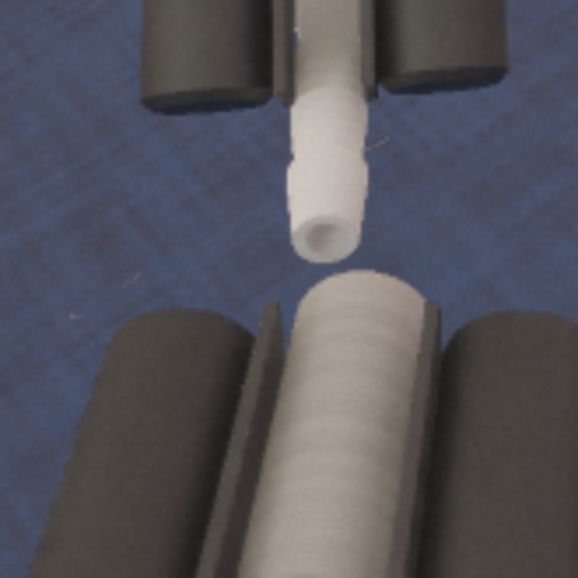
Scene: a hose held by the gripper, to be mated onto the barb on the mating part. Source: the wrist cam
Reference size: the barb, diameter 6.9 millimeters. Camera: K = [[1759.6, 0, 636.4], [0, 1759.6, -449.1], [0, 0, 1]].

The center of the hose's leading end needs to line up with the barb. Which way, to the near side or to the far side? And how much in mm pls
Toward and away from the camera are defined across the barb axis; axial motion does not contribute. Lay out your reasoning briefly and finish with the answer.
Leading end at (365, 322), barb at (326, 238)
Gap along the axis ≈ 10.1 mm
Pushed straight on, it lands at (365, 222)
Its miss has a component of 14.8 px to the near side
Scale that way ≈ 8.96 px/mm
Offset = 14.8 / 8.96 = 1.7 mm
=> Far side, 1.7 mm
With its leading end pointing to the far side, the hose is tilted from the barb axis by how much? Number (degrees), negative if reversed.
3
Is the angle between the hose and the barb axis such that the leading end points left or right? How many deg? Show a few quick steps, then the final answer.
Leading end at (365, 322)
20 mm back along its center line: (324, 555)
If it were straight, that would be at (366, 566)
The difference has a component of 42.4 px left
At about 15.16 px/mm, that's 42.4 / 15.16 = 2.8 mm
Its back end leans asin(2.8 / 20) = 8° that way, so its leading end points right
=> Right, 8°
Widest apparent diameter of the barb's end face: 66 px
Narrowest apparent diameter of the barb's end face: 48 px
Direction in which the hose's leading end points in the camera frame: [0.00, -0.37, 0.93]
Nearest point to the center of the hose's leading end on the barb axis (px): (323, 339)
